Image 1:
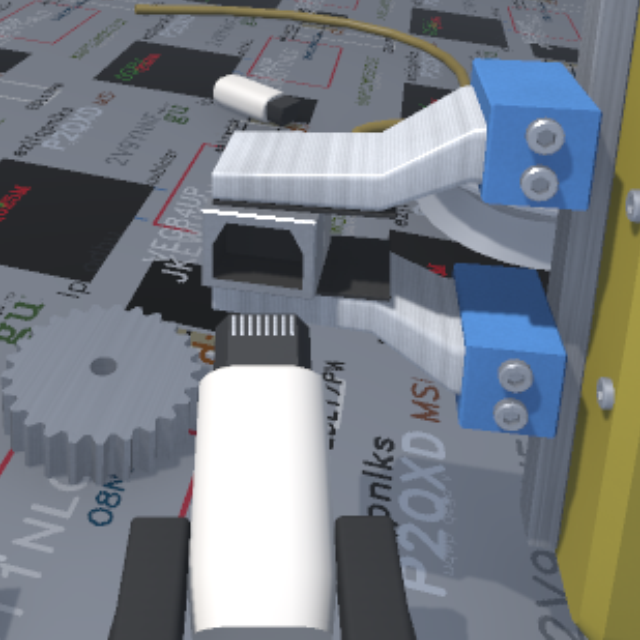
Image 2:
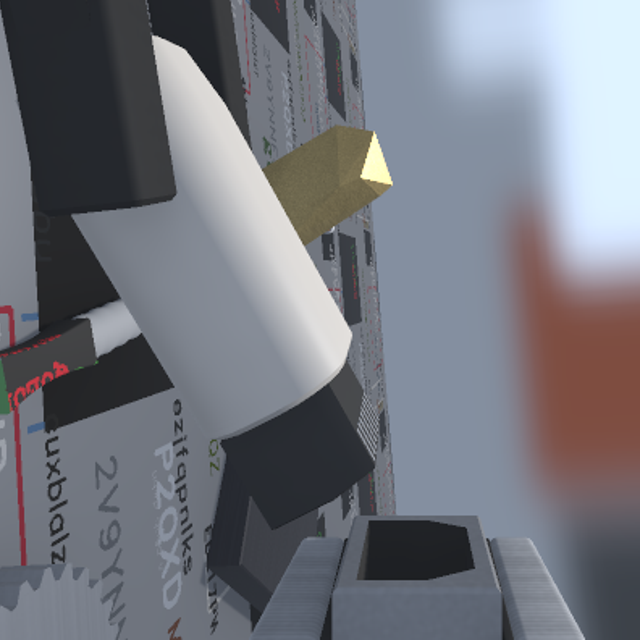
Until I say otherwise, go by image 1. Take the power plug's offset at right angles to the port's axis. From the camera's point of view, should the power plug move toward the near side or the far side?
Toward the near side.
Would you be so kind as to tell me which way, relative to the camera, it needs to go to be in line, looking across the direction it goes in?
Toward the camera
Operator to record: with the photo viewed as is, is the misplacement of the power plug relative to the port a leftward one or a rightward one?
Rightward
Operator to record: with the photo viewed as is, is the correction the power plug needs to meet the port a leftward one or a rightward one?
Leftward
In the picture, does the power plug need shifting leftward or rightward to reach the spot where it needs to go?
It needs shifting leftward.
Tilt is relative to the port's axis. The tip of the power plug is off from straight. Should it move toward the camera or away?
away
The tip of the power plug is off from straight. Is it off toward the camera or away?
toward
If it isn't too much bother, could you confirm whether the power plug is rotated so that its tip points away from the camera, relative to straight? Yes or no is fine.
No
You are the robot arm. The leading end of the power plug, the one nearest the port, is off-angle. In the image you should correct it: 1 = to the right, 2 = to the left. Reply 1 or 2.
1
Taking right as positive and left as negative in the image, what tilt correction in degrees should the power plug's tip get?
19°
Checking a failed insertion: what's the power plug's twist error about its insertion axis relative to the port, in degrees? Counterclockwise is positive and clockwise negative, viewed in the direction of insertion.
-2°
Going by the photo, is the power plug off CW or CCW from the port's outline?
It's off 2° CW.
